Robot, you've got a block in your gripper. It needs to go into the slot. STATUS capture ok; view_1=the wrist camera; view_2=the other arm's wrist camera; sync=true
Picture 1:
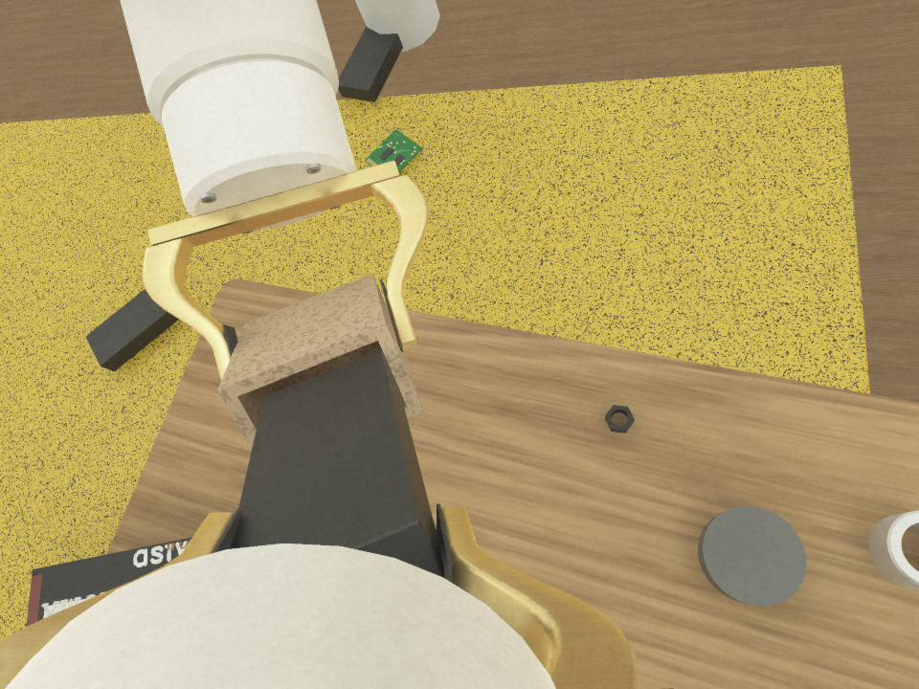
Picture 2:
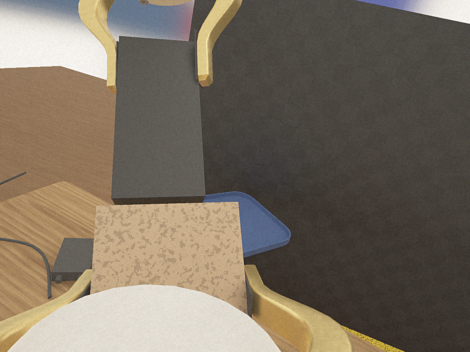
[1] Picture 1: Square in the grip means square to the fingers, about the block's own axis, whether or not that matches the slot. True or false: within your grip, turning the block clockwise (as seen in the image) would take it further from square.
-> False
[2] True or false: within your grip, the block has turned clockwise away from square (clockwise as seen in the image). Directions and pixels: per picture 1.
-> False
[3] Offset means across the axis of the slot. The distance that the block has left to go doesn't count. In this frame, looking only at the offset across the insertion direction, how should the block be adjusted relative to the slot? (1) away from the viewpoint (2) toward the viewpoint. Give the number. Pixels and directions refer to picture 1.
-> 1
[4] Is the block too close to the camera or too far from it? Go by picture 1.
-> Too close
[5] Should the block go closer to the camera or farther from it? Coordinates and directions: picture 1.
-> Farther
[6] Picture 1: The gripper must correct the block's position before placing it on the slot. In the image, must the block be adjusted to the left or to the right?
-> To the left
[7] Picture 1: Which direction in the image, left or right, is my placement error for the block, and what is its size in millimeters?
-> Right, 2.7 mm
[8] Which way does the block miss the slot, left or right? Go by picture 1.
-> right
